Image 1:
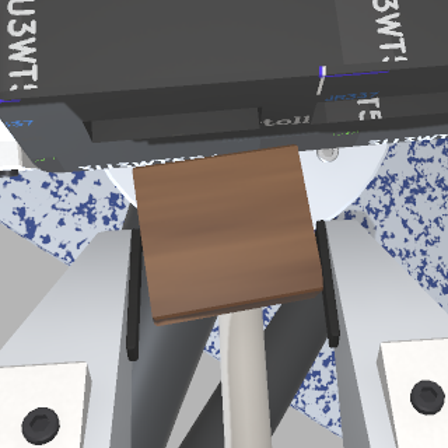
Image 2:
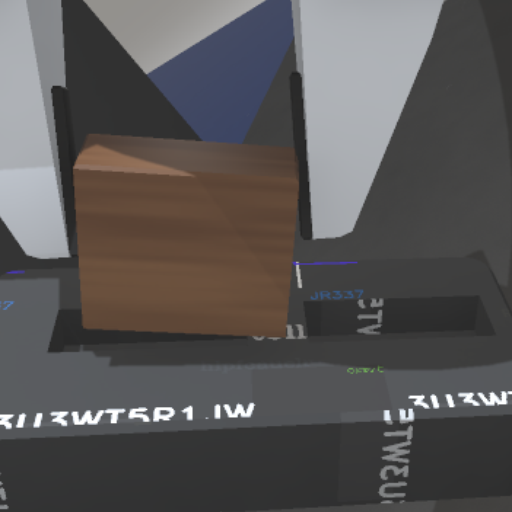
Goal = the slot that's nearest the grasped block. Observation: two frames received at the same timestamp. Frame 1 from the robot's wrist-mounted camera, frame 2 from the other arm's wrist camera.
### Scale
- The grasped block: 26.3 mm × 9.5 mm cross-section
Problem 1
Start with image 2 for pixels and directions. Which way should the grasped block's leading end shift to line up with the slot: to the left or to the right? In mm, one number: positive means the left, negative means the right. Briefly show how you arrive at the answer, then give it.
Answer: Leading end at (188, 314), slot at (151, 326)
Gap along the axis ≈ 5.3 mm
Pushed straight in, it lands at (190, 345)
Its miss has a component of 37.6 px to the right
Scale that way ≈ 7.23 px/mm
Offset = 37.6 / 7.23 = 5.2 mm
So: +5.2

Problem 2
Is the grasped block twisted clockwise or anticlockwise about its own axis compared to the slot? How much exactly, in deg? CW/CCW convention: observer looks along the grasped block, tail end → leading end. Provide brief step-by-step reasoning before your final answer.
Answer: Across its leading end, its midline runs from (92, 310) to (281, 318)
Matched to the slot, that would run from (91, 312) to (281, 316)
So it's rolled about 3° clockwise
So: clockwise, 3 degrees

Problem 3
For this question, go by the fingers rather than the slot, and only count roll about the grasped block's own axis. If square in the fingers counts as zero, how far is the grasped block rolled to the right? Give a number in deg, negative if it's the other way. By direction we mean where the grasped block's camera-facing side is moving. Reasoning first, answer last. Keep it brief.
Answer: Across its leading end, its midline runs from (92, 310) to (281, 318)
Square in the fingers, that would run from (91, 312) to (281, 316)
So it's rolled about 3° to the left
So: -3

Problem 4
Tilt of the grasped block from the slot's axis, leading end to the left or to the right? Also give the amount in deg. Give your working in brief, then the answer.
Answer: Leading end at (188, 314)
20 mm back along its center line: (190, 183)
If it were straight, that would be at (179, 182)
The difference has a component of 11.1 px to the right
At about 8.19 px/mm, that's 11.1 / 8.19 = 1.4 mm
Its tail end leans asin(1.4 / 20) = 4° that way, so its leading end points to the left
So: left, 4 degrees

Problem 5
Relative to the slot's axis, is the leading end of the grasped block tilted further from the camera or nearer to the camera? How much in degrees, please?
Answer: further, 1 degree

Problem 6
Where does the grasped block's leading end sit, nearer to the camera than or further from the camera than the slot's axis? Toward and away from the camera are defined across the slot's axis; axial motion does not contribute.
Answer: nearer

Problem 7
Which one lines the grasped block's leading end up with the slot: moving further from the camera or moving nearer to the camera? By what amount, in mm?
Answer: further, 5.4 mm
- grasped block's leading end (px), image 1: (214, 163)
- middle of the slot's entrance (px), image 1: (175, 125)
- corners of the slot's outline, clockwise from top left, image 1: (82, 121), (262, 107), (259, 128), (92, 143)
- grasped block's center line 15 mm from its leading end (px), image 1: (229, 253)
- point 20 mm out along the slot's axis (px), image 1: (185, 249)
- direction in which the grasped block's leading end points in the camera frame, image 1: [-0.19, -0.94, 0.28]
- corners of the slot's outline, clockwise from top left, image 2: (58, 309), (245, 303), (247, 345), (47, 352)
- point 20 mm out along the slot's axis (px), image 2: (138, 203)
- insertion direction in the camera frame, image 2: [-0.04, 0.84, 0.54]
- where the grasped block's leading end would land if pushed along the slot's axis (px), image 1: (212, 132)

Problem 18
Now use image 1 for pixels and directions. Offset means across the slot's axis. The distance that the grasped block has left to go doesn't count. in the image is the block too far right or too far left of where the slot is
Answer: too far right

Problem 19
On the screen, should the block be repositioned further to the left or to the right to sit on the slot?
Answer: It should be repositioned further to the left.
